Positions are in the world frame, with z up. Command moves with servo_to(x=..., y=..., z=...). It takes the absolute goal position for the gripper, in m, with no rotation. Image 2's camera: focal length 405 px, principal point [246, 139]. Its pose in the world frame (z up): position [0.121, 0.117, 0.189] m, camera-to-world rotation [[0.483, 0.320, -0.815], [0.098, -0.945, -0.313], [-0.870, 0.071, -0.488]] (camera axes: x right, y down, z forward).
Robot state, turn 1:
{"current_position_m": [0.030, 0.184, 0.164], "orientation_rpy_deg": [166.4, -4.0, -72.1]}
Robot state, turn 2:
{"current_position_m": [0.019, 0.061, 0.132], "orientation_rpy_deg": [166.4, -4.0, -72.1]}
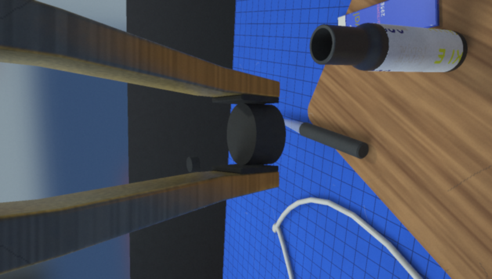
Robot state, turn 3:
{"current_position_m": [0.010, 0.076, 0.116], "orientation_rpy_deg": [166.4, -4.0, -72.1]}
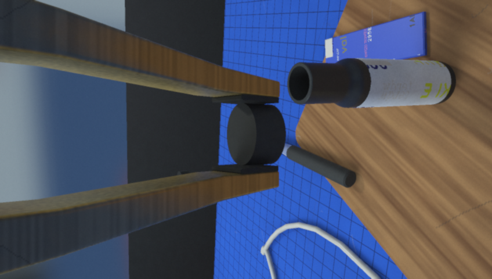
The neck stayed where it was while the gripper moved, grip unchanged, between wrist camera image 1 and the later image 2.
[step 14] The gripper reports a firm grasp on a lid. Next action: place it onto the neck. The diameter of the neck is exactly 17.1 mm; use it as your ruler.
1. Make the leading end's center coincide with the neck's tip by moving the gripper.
servo_to(x=-0.011, y=0.089, z=0.090)
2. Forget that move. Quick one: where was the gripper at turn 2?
[0.019, 0.061, 0.132]
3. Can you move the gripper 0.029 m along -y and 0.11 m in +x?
servo_to(x=0.120, y=0.047, z=0.116)
